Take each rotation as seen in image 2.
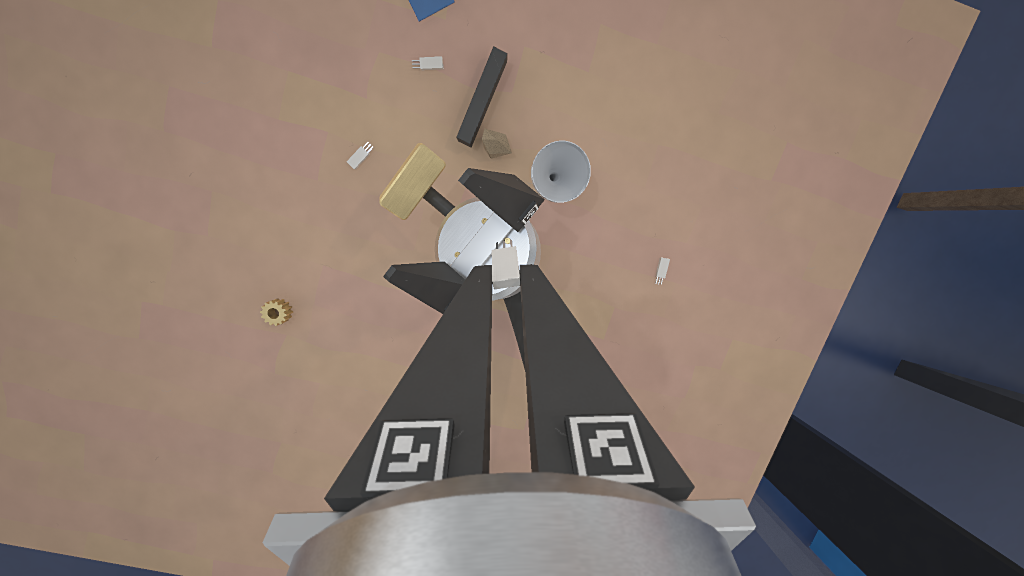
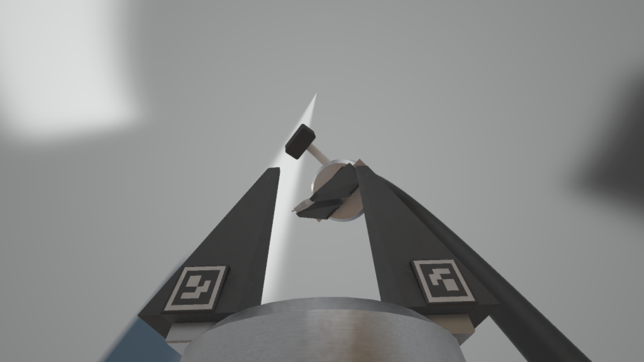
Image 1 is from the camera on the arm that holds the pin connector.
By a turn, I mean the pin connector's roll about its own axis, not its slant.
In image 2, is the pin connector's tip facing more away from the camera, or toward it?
toward
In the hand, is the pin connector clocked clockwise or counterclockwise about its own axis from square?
clockwise
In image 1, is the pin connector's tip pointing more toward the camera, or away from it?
away
